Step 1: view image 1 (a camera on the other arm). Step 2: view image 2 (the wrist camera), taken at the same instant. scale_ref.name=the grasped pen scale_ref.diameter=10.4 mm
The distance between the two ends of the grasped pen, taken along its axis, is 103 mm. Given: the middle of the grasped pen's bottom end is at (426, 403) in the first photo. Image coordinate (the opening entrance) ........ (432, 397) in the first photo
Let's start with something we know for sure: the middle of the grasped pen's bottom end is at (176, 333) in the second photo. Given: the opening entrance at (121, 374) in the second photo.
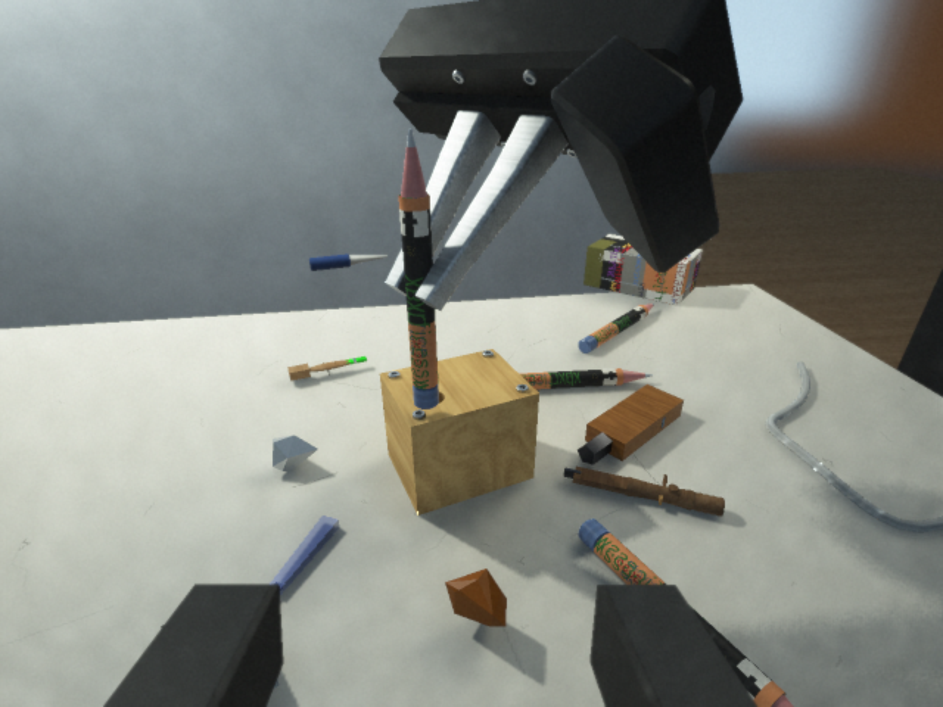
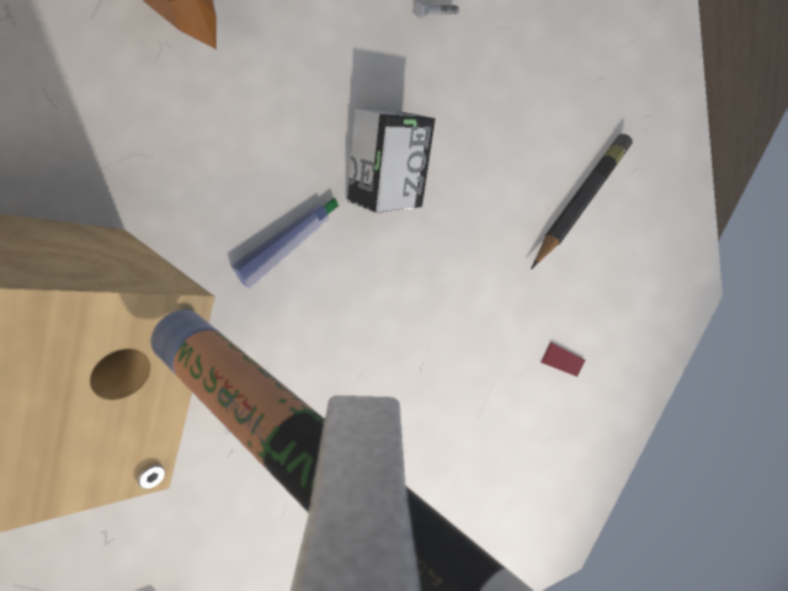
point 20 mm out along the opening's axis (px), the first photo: (430, 357)
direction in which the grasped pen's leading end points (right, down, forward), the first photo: [0.01, 0.87, 0.49]
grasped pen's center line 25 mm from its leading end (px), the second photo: (246, 398)
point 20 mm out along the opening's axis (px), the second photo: (166, 430)
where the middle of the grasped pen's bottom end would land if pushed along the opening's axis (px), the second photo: (165, 323)
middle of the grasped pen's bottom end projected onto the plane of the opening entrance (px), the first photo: (427, 413)
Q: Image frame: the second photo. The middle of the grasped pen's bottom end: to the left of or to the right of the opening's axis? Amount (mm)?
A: 12 mm right
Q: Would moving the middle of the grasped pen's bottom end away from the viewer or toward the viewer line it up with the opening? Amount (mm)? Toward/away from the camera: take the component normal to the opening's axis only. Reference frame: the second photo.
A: 3 mm away
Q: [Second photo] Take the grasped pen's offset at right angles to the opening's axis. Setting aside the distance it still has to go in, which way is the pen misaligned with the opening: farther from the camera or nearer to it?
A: Nearer
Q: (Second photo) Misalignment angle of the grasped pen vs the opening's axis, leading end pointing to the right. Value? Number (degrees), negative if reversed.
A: 0
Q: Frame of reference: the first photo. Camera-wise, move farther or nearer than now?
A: Farther
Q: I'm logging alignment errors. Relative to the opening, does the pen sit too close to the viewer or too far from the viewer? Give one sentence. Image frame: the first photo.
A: It sits too close to the viewer.
